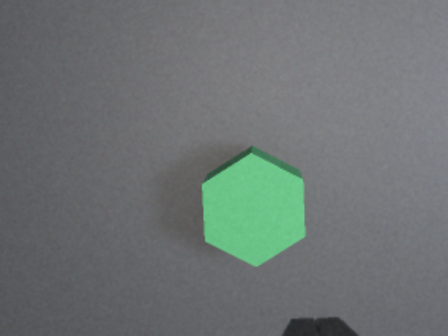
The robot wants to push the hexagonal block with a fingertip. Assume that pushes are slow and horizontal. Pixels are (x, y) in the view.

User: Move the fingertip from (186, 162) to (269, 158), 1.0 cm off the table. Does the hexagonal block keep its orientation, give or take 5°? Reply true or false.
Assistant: false
